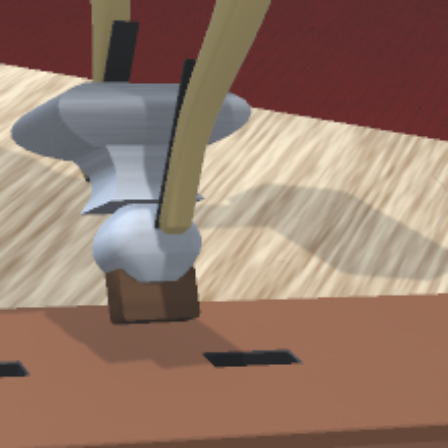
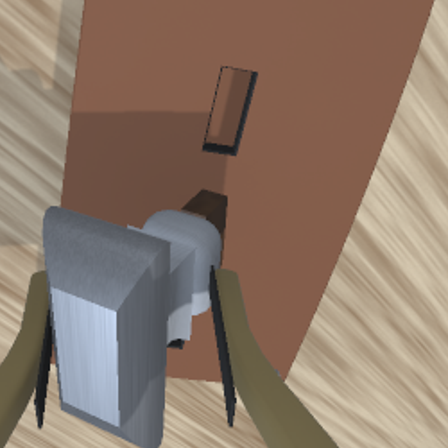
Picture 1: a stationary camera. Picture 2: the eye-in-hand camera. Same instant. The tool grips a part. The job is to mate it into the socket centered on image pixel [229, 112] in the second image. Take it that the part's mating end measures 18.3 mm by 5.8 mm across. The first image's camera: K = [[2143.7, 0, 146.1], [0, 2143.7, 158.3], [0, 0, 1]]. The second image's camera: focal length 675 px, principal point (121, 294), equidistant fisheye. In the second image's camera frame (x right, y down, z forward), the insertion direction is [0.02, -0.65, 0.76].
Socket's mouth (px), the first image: (252, 358)
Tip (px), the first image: (156, 321)
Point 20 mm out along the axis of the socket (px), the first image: (263, 269)
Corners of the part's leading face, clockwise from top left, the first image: (113, 325), (126, 320), (198, 317), (185, 321)
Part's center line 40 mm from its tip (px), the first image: (133, 132)
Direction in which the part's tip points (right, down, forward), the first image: [0.12, 0.97, -0.20]
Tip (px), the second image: (213, 227)
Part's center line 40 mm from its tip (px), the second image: (115, 331)
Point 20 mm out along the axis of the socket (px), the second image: (241, 158)
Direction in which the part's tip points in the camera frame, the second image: [0.53, -0.53, 0.67]
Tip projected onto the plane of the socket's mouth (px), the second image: (210, 203)
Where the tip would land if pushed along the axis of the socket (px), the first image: (151, 364)
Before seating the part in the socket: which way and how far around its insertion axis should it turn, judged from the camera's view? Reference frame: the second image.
clockwise 9.8°
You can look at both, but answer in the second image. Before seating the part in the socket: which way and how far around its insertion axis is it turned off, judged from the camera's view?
counterclockwise 9.8°
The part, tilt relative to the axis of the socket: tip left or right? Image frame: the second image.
Right
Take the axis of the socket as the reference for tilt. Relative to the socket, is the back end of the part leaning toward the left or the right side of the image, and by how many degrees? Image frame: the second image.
Toward the left side, 29.0 degrees
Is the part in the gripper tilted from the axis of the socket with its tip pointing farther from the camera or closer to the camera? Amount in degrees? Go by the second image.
Farther, 10.9°
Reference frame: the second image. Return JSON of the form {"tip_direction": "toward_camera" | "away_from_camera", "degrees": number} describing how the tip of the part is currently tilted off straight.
{"tip_direction": "away_from_camera", "degrees": 10.9}
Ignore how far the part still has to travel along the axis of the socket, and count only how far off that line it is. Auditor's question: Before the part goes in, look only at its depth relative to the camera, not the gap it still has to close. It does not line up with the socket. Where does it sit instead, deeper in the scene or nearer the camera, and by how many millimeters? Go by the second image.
Deeper in the scene, 22 mm
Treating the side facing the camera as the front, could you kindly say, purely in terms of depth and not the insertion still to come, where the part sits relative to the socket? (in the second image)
Behind it
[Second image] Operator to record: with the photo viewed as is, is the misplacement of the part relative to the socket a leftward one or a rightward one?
Leftward
